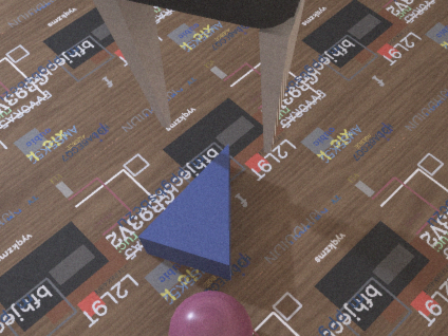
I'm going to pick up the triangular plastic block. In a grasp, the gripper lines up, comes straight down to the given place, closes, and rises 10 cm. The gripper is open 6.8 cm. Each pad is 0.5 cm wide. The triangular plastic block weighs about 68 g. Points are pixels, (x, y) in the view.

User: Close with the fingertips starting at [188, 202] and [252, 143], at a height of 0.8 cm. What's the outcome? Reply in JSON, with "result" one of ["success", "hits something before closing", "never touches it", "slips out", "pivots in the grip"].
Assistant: {"result": "hits something before closing"}
